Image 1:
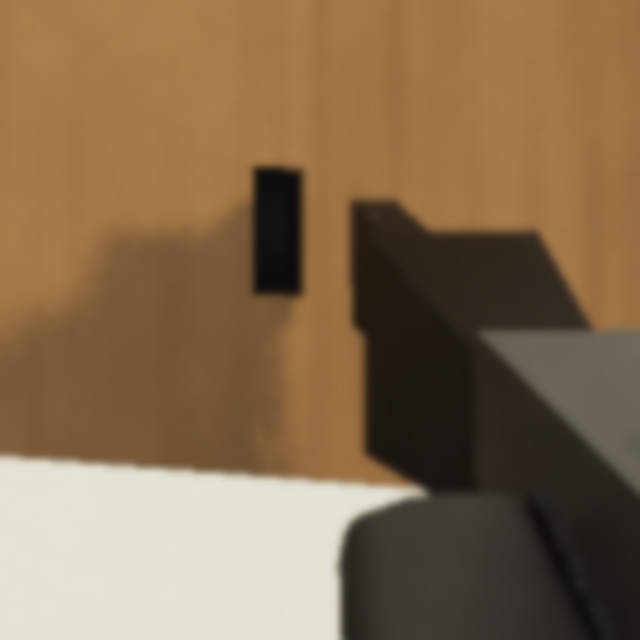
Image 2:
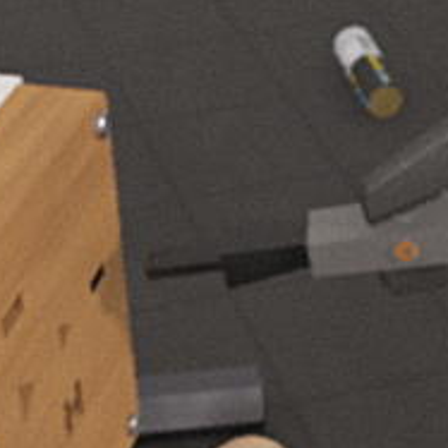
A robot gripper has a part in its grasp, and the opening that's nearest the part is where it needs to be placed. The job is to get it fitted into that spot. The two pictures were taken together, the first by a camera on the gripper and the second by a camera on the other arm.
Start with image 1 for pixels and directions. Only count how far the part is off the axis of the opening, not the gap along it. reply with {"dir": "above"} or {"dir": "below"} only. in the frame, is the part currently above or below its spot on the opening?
{"dir": "below"}

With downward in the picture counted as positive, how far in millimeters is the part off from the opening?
+0.7 mm

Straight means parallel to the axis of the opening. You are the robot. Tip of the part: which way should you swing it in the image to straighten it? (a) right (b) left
a

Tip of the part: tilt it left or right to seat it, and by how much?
Right by 9°

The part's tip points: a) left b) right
a

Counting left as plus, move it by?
4.4 mm

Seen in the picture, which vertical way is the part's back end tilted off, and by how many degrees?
Down, 11°

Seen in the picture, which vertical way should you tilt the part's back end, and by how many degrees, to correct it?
Up, 11°

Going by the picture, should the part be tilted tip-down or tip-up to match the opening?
tip-down
